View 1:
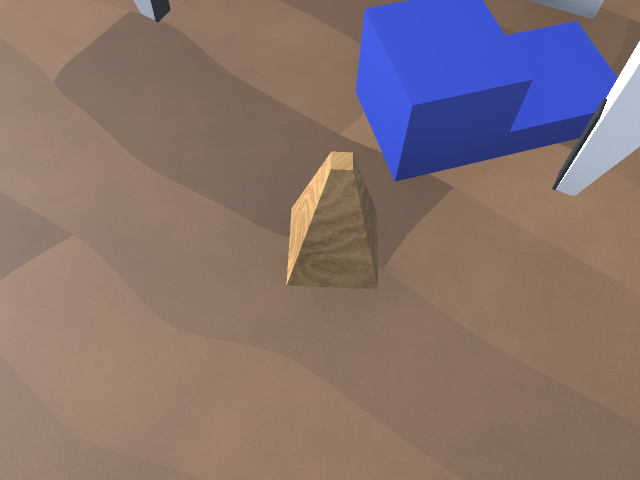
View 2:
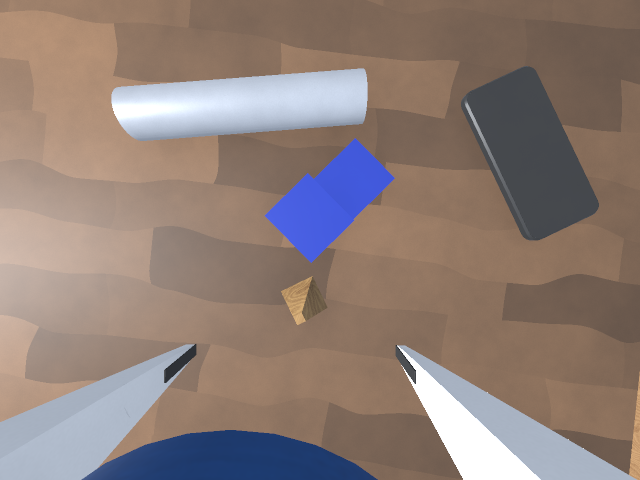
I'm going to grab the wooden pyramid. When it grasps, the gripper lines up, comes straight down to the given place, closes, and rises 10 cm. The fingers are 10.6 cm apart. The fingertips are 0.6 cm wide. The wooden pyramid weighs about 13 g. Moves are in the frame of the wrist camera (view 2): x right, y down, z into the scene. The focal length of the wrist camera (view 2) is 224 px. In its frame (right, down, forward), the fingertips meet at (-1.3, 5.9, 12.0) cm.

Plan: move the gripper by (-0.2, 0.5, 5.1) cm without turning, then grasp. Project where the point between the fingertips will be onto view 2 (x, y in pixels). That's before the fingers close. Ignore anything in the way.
(300, 322)

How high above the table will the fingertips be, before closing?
3.4 cm

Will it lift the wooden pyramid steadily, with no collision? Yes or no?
No

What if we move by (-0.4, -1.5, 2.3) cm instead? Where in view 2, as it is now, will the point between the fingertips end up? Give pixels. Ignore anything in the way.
(294, 308)

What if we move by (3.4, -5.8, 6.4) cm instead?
(345, 240)

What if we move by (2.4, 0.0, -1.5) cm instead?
(344, 365)

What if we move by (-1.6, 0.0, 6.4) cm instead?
(284, 311)

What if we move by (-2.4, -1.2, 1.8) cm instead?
(260, 316)

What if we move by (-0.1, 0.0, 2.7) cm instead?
(299, 329)

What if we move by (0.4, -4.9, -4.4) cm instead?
(294, 269)

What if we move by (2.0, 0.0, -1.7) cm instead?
(336, 368)
